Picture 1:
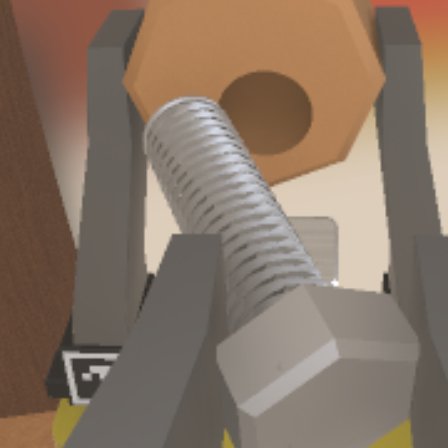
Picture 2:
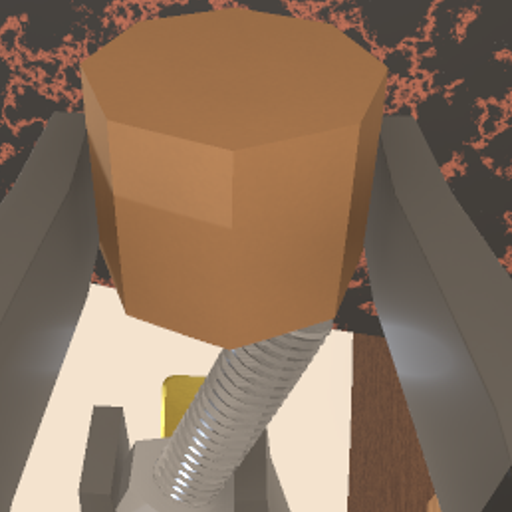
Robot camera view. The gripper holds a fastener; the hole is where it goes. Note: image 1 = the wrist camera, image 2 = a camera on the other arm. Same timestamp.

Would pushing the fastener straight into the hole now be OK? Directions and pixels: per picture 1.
No. Swing the fastener's back end 24.0° to the left and 3.8° toward the viewer, pivoting on its tip. Shift the fastener 13.7 mm to the right and 2.7 mm toward the viewer. Then push it straight in.
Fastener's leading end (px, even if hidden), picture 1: (184, 131)
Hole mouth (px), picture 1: (264, 114)
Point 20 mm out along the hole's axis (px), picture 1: (259, 171)
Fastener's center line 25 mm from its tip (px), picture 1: (230, 220)
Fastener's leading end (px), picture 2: (295, 306)
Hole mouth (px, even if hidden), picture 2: (218, 281)
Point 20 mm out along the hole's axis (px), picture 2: (218, 355)
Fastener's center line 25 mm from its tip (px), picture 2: (239, 396)
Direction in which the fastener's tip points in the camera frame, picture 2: [0.39, -0.87, -0.30]
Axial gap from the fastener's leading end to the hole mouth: 6.1 mm
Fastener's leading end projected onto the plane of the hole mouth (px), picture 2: (298, 282)
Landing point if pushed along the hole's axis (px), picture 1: (188, 115)
